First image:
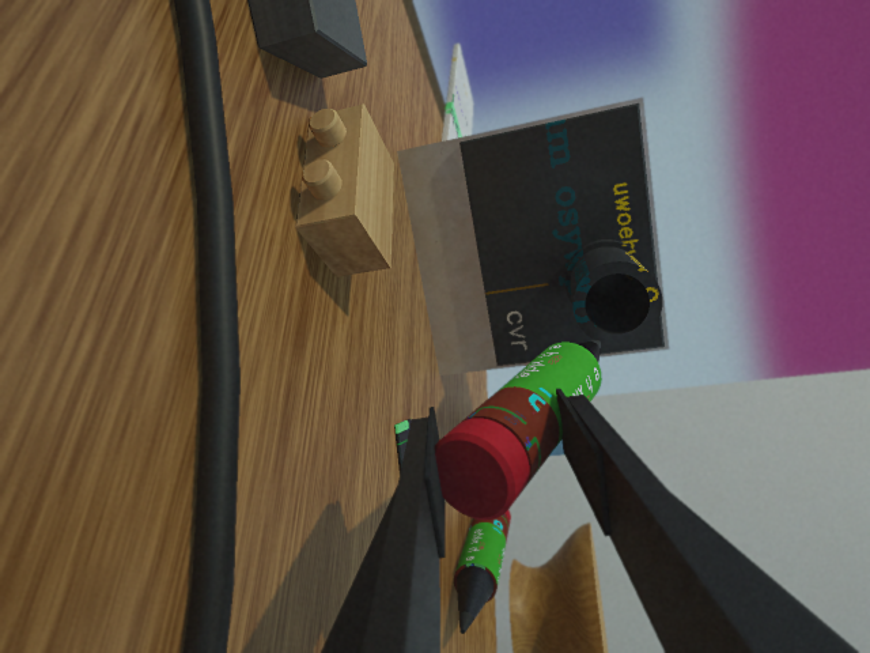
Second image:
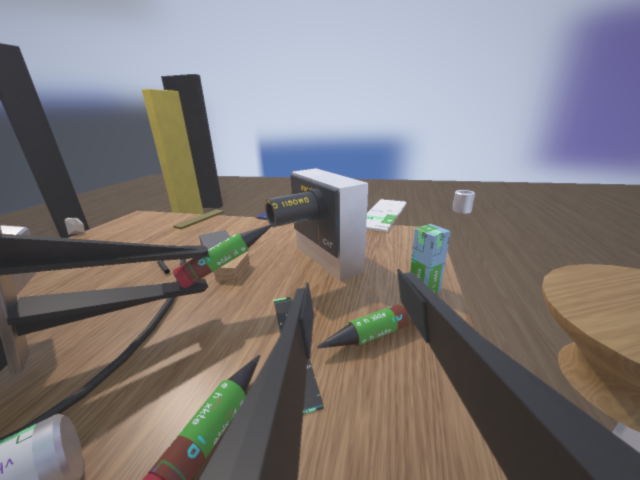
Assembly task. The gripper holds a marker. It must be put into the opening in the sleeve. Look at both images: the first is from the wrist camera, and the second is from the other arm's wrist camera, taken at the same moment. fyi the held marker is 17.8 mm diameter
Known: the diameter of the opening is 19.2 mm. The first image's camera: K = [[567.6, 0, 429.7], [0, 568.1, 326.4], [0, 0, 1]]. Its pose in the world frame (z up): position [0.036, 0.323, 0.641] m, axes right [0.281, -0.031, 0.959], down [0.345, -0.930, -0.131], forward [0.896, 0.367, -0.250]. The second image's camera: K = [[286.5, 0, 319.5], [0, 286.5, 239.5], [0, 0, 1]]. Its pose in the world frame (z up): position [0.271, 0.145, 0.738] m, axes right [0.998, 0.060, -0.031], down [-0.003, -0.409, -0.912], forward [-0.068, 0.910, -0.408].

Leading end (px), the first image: (597, 342)
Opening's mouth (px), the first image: (617, 304)
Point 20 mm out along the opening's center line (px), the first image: (624, 318)
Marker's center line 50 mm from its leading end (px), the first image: (540, 403)
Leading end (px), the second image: (271, 225)
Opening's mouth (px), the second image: (270, 213)
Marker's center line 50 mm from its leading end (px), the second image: (221, 254)
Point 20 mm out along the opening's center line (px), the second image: (249, 217)
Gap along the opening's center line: 3.8 mm
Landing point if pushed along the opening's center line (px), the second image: (275, 224)
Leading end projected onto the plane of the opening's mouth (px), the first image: (597, 339)
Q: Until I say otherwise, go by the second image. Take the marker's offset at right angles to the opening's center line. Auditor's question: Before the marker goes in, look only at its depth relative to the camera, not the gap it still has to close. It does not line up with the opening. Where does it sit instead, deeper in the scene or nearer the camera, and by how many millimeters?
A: Nearer the camera, 7.4 mm
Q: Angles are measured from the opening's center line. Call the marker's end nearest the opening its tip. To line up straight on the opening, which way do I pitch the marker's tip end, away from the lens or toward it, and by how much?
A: Away from the lens, 7°
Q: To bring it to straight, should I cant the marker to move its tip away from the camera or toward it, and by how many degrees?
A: Tip away from the camera, 7°
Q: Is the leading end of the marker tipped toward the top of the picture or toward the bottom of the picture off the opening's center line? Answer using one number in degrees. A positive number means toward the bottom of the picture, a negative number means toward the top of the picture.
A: -18
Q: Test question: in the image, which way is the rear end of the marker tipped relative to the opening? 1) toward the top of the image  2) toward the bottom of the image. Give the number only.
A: 2
